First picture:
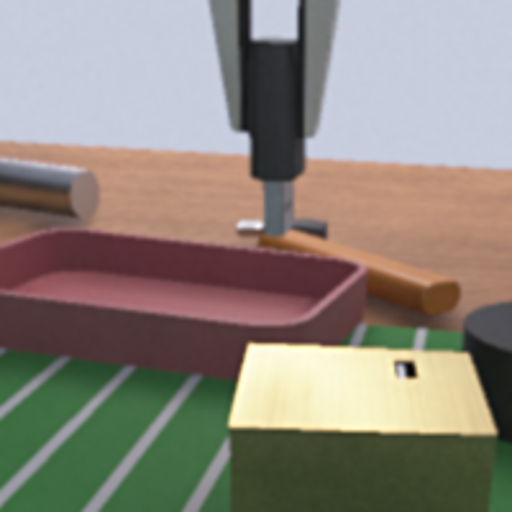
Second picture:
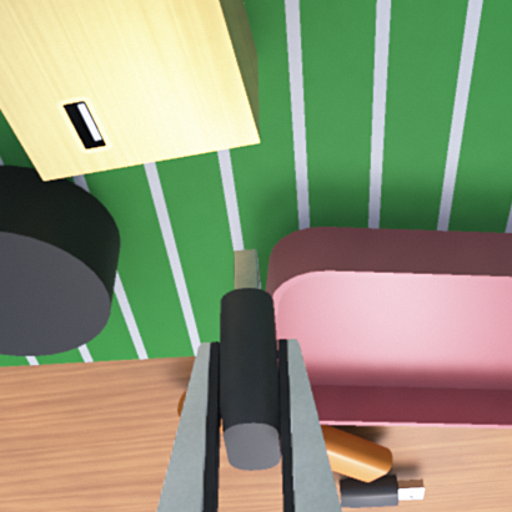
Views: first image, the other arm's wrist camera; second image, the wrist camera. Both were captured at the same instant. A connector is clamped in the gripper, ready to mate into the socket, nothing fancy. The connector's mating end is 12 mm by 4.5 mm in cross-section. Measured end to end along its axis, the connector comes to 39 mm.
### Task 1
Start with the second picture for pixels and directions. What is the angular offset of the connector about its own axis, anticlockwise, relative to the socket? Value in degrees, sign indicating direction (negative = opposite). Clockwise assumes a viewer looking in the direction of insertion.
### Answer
-9
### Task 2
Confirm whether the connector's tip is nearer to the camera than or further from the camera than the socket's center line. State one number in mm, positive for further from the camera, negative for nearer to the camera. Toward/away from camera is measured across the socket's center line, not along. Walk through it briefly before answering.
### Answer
The second picture: tip at (247, 268), socket at (85, 125)
The first picture: tip at (279, 230), socket at (405, 369)
Let g be the gap along the axis, d the offset away from the second picture's camera, and s the offset to the right in the second picture
s ≈ 35.8 mm
In the second picture it looks 20.2 mm out along the axis: 0.66 g + 0.74 d - 0.13 s = 20.2
In the first picture it looks 28.9 mm out along the axis: 0.95 g + 0.31 d + 0.1 s = 28.9
Solving: g = 22.1 mm, d = 13.8 mm
=> 13.8
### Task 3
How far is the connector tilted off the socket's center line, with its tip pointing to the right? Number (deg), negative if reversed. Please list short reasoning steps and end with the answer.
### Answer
Tip at (247, 268)
30 mm back along its center line: (251, 399)
If it were straight, that would be at (248, 400)
The difference has a component of 2.7 px to the right
At about 5.66 px/mm, that's 2.7 / 5.66 = 0.5 mm
Its rear end leans asin(0.5 / 30) = 1° that way, so its tip points to the left
=> -1
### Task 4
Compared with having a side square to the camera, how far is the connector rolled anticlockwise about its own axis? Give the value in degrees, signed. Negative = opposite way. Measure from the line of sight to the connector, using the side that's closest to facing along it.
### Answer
3
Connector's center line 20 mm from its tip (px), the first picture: (277, 136)
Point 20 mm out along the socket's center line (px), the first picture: (411, 276)
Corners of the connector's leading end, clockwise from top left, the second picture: (233, 249), (256, 248), (260, 286), (239, 287)
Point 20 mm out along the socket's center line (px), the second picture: (69, 194)
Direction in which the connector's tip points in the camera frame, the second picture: [-0.02, -0.72, 0.70]
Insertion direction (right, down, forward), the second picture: [-0.01, -0.72, 0.69]
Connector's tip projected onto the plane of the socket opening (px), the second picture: (247, 191)
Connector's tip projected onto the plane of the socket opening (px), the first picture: (279, 328)
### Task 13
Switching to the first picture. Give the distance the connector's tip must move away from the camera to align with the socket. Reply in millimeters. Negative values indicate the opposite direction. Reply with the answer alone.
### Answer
-25.8
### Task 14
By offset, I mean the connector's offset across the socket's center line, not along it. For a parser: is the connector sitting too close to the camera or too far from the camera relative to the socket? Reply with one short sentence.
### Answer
It is too far from the camera.
